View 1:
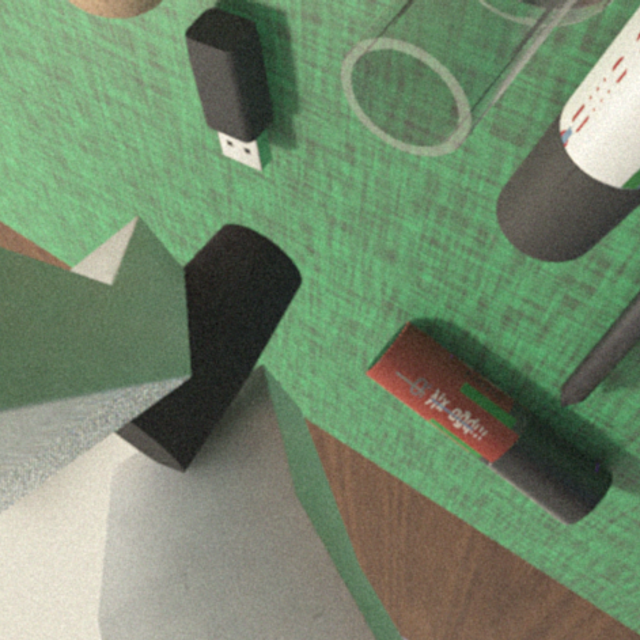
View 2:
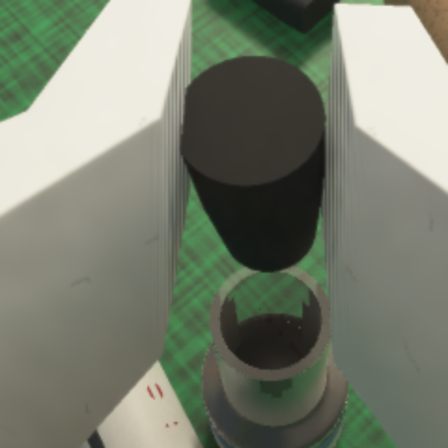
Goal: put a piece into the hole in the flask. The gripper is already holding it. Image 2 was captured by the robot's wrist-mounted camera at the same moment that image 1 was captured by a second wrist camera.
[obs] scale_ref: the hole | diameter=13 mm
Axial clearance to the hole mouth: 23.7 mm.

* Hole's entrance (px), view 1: [403, 100]
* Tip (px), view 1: [260, 257]
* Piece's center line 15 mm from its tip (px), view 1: [174, 372]
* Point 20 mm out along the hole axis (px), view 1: [293, 232]
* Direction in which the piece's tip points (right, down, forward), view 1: [0.59, -0.78, 0.21]
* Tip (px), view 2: [269, 227]
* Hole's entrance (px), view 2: [270, 318]
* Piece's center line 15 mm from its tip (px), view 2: [256, 160]
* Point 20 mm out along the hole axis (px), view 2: [266, 257]
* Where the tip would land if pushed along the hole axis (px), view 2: [273, 305]
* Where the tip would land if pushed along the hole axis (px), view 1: [389, 101]
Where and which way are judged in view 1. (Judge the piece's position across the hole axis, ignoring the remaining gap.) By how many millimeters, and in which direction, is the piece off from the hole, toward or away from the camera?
1.6 mm away from the camera
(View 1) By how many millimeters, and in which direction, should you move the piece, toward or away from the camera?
1.6 mm toward the camera
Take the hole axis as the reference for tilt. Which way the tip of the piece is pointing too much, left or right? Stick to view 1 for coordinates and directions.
It points too much to the left.
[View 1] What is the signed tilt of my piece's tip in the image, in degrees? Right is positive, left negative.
-3°
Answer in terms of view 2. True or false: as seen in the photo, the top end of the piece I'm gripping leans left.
True
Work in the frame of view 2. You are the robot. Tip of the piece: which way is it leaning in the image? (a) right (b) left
a
